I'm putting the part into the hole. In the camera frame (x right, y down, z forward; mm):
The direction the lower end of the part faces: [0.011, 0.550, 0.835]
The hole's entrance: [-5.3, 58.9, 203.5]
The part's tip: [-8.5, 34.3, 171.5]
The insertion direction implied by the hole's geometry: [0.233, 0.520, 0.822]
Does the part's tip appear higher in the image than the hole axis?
Yes

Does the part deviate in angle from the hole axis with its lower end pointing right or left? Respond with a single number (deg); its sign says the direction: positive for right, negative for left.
-13

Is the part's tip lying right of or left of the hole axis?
Right

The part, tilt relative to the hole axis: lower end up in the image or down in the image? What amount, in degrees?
1° down
